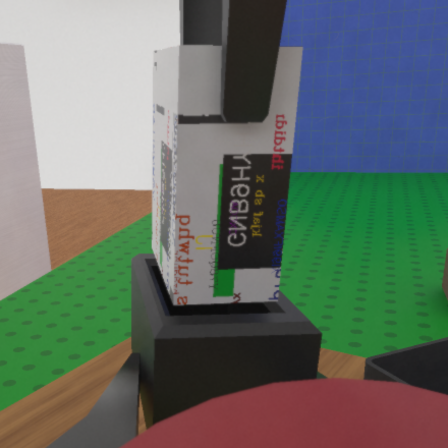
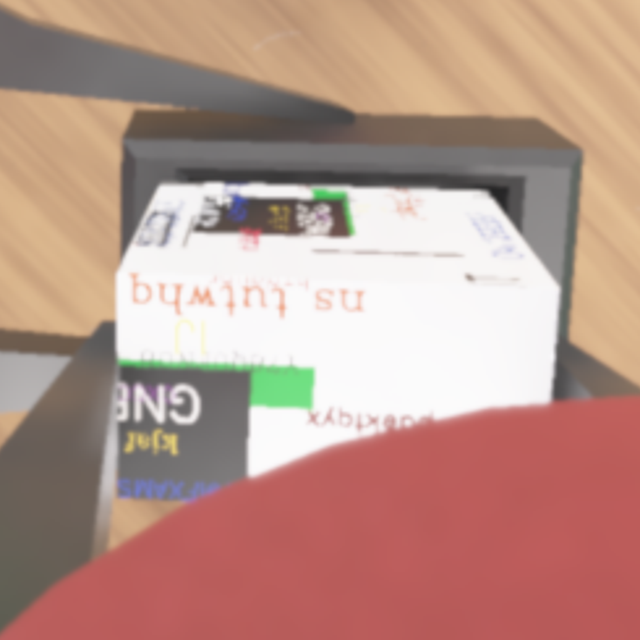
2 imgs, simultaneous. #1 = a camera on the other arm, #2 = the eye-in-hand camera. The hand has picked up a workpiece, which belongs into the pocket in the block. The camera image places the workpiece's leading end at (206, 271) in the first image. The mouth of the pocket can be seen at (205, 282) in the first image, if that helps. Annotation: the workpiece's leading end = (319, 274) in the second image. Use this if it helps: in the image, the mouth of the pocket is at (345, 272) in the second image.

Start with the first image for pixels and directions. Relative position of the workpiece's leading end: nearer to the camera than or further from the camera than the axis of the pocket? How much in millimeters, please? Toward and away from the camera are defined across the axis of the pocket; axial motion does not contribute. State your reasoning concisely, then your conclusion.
The first image: leading end at (206, 271), pocket at (205, 282)
The second image: leading end at (319, 274), pocket at (345, 272)
Let g be the gap along the axis, d the offset away from the first image's camera, and s the offset to the right in the first image
s ≈ 0.2 mm
In the first image it looks 3.1 mm out along the axis: 0.95 g + 0.31 d = 3.1
In the second image it looks -3.8 mm across the axis (right is positive): 0.85 d - 0.53 s = -3.8
Solving: g = 4.7 mm, d = -4.3 mm
So: nearer, 4.3 mm

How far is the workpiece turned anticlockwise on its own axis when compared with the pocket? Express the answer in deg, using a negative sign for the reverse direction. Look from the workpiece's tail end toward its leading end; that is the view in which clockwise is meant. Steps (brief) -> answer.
Across its leading end, its midline runs from (161, 272) to (251, 269)
Matched to the pocket, that would run from (161, 272) to (251, 269)
So it's rolled about 0°
So: 0

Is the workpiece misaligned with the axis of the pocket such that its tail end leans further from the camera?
no
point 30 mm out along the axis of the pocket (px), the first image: (210, 179)
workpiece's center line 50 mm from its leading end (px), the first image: (215, 84)
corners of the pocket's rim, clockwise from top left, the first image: (151, 260), (230, 258), (276, 310), (172, 313)
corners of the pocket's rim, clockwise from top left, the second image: (188, 180), (511, 188), (499, 361), (184, 353)
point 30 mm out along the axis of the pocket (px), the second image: (363, 327)
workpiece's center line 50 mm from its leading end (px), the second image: (328, 373)
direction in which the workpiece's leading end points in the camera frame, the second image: [0.08, -0.21, 0.97]
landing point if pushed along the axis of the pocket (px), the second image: (317, 266)
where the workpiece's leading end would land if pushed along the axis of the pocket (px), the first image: (206, 286)

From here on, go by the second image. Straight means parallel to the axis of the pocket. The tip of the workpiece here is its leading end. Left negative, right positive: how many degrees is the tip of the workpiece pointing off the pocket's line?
2°

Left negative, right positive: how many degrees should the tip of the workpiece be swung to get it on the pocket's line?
-2°
